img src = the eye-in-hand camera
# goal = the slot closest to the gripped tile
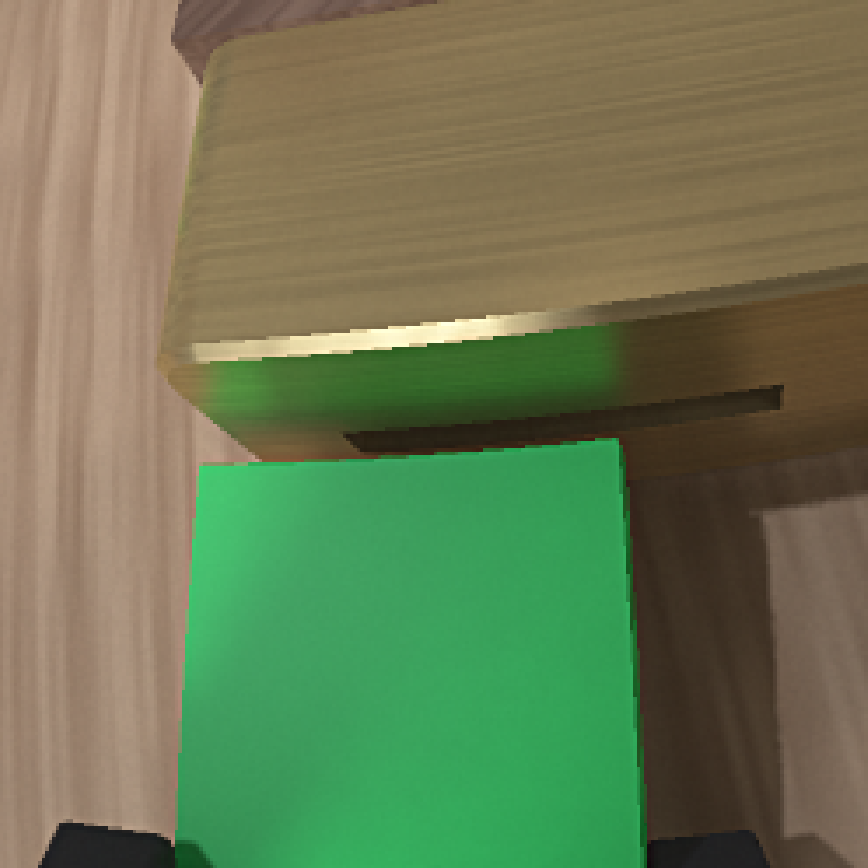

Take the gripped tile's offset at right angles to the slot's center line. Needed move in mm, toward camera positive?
3.5 mm
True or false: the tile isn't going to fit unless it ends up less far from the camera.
True
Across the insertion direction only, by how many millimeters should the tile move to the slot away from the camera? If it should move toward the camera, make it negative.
-3.5 mm
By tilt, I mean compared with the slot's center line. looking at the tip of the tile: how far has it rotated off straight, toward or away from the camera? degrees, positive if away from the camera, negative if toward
-3°
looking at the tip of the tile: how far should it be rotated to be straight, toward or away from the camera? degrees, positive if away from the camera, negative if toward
+3°
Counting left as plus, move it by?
-13.7 mm
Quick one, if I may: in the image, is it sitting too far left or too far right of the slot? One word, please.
left
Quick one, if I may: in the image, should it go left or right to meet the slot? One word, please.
right
